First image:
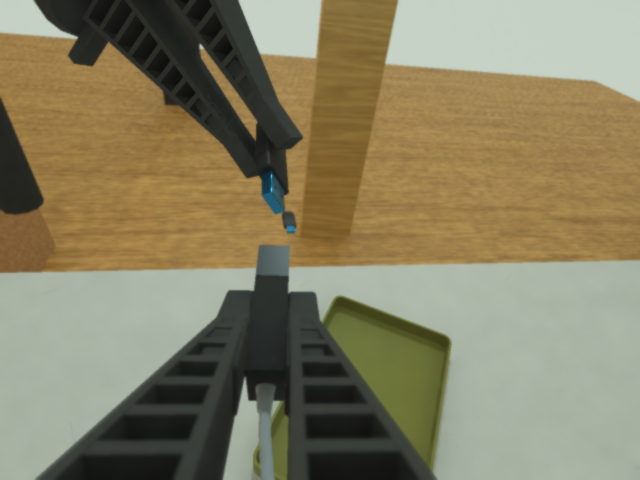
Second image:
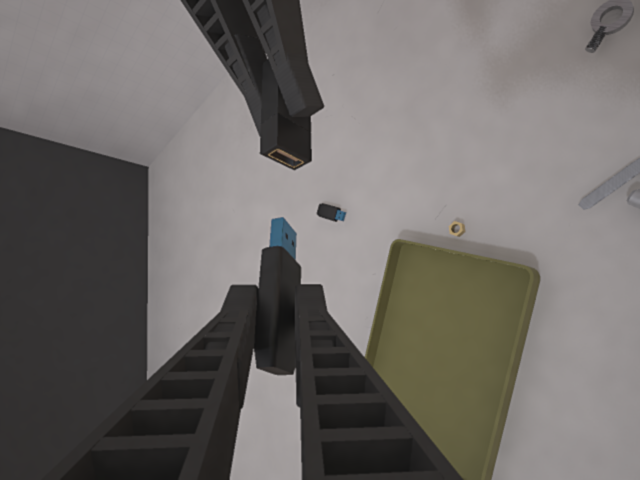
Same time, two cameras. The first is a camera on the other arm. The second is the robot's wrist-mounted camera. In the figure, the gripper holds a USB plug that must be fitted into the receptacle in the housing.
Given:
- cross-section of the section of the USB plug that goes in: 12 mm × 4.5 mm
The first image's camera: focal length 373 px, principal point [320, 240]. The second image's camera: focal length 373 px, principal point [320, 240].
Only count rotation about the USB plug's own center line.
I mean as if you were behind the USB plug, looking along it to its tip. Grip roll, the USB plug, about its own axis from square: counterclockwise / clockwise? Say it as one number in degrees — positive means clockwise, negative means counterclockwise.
-22
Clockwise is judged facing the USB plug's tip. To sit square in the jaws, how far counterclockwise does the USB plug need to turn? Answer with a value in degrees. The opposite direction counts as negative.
22
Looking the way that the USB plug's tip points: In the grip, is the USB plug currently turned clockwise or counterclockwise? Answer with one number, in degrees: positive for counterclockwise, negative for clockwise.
22
